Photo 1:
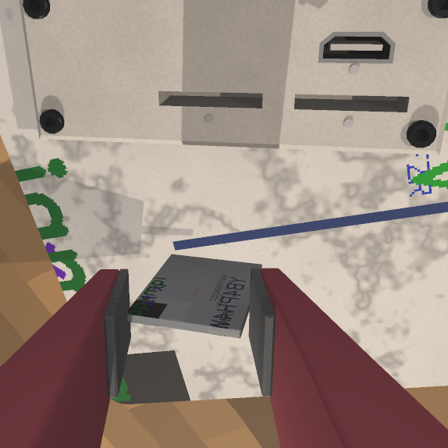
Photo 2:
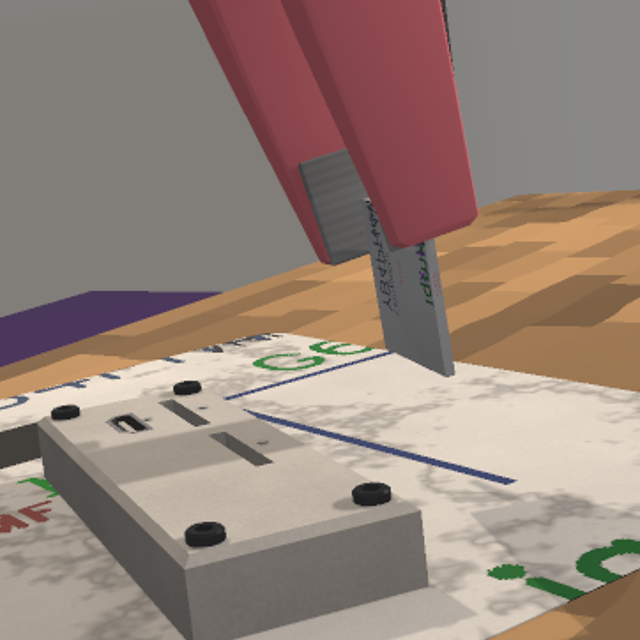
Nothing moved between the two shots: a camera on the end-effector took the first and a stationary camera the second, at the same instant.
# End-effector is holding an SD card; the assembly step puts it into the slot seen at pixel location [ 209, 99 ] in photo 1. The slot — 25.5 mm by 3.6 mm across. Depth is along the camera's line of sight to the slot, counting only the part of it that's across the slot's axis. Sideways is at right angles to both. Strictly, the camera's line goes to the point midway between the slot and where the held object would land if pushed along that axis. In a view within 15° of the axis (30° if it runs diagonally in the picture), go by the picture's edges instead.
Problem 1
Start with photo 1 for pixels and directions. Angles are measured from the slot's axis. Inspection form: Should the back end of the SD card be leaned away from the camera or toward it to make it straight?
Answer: The back end should be leaned 4° away from the camera.
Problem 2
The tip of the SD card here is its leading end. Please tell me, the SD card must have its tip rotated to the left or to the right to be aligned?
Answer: To the left.
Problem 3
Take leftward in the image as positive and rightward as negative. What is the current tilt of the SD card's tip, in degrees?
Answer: -6°
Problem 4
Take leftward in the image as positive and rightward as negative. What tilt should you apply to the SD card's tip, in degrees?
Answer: 6°
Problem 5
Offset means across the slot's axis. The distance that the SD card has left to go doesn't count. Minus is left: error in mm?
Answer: 17.3 mm
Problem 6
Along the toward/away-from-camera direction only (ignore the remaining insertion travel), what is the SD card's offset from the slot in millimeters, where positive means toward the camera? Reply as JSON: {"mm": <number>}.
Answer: {"mm": -36.5}
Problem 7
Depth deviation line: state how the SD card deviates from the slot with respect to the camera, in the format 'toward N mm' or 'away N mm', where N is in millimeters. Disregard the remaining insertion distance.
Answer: away 36.5 mm
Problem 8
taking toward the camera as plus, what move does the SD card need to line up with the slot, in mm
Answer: +36.5 mm
